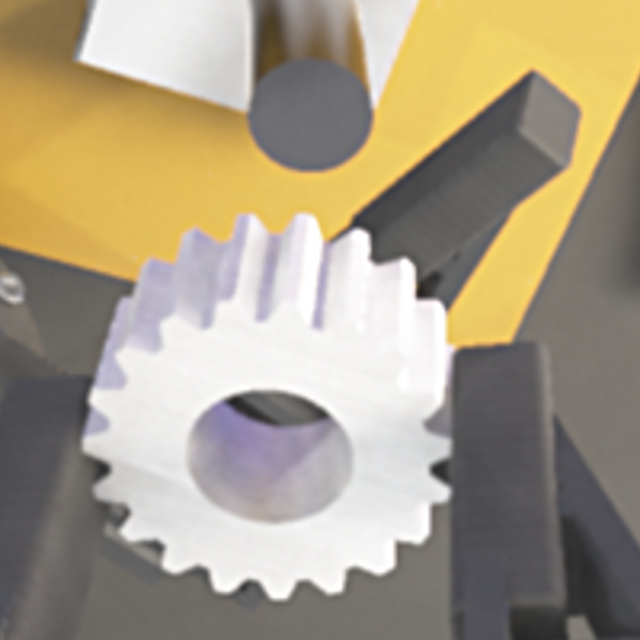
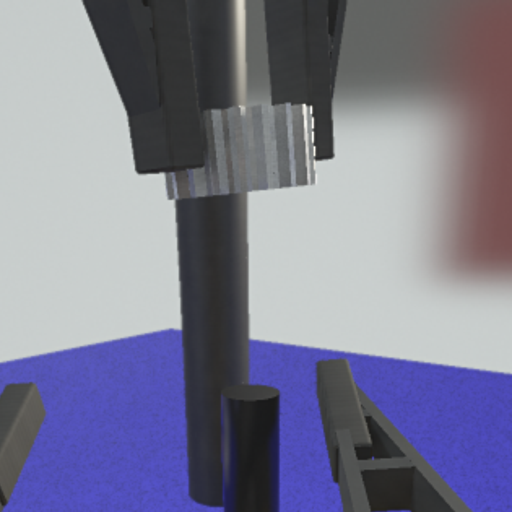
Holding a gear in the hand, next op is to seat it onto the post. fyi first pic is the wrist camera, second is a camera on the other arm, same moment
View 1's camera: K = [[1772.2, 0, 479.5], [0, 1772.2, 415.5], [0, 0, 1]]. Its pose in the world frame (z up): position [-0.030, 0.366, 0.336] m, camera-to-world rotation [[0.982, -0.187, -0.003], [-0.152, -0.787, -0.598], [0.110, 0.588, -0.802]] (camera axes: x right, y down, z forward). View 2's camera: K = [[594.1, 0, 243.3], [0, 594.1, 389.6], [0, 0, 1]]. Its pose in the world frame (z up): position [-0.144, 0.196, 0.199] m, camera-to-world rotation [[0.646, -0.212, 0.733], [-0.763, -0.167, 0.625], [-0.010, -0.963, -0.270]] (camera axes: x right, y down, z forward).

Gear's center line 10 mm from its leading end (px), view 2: (236, 139)
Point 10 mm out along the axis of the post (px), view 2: (250, 349)
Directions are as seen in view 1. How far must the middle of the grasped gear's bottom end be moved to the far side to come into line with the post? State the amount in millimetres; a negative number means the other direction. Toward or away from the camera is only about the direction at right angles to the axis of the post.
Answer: -2.3
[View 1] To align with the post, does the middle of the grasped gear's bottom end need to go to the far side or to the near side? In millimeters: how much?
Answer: 2.3 mm to the near side
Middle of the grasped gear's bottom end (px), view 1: (283, 363)
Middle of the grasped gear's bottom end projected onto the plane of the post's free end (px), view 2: (243, 397)
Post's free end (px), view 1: (310, 116)
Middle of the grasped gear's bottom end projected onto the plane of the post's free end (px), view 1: (275, 137)
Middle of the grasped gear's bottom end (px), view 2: (241, 192)
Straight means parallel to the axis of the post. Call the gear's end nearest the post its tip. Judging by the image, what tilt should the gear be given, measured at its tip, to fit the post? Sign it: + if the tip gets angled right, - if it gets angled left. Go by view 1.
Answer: -5.8°
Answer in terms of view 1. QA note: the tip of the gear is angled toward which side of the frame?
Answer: Right
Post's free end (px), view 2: (250, 391)
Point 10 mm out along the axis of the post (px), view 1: (314, 160)
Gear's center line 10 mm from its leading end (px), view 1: (273, 429)
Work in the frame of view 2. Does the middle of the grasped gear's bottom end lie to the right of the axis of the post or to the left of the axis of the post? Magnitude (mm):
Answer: 1.5 mm left
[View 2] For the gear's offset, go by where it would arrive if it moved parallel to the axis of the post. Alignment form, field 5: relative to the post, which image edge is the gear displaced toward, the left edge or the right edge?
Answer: Left edge
